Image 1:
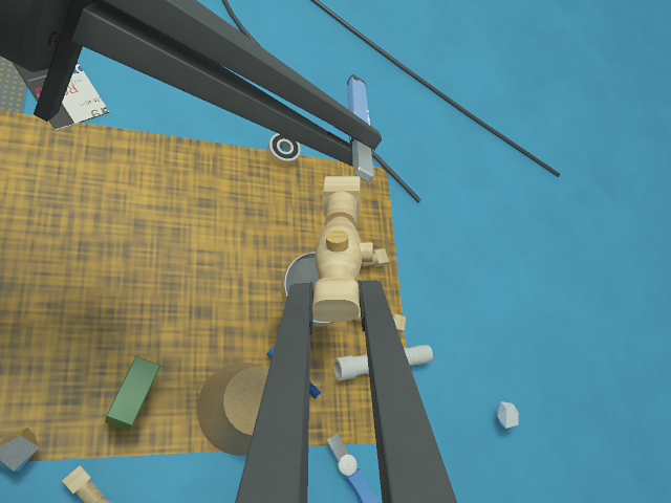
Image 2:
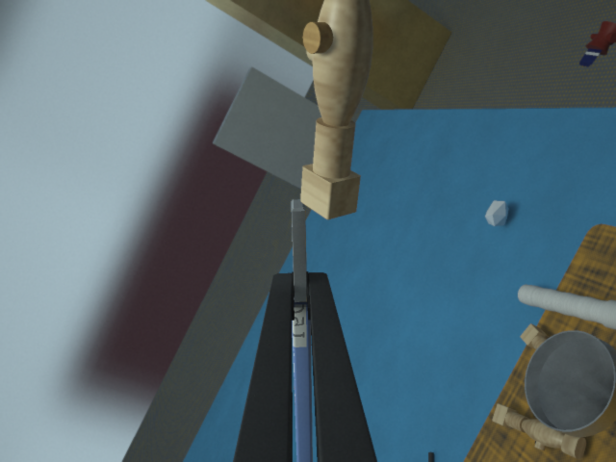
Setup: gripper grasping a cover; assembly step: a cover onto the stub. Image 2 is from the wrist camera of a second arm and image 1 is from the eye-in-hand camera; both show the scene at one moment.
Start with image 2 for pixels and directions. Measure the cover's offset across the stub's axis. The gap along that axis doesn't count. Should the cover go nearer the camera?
No

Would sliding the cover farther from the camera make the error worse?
No

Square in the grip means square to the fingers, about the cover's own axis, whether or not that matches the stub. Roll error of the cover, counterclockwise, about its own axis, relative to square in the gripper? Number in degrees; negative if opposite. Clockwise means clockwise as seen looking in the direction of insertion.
0

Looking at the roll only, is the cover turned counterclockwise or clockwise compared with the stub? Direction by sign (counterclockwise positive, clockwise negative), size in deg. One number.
+34

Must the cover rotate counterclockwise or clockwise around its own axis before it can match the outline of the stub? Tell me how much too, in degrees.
34 degrees clockwise

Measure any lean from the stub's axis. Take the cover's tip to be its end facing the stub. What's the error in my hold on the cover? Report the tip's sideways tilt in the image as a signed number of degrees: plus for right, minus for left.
-5°

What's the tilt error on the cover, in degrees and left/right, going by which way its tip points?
5° left

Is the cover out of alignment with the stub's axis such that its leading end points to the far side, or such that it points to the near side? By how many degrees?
1 degree to the near side

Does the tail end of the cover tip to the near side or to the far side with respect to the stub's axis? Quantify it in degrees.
1 degree to the far side
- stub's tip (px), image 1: [363, 175]
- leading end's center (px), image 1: [342, 188]
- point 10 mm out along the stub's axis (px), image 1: [364, 187]
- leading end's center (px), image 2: [328, 207]
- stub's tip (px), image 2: [298, 203]
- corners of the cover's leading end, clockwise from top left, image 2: [299, 201], [328, 194], [357, 212], [327, 220]
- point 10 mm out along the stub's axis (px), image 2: [297, 171]
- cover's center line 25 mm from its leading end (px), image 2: [336, 119]
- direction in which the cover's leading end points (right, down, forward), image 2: [-0.07, 0.88, 0.48]
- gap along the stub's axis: 0.7 mm
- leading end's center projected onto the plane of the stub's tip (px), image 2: [328, 209]
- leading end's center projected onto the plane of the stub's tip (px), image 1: [342, 187]

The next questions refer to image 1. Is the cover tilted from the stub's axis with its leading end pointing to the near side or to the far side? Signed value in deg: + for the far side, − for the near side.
-4
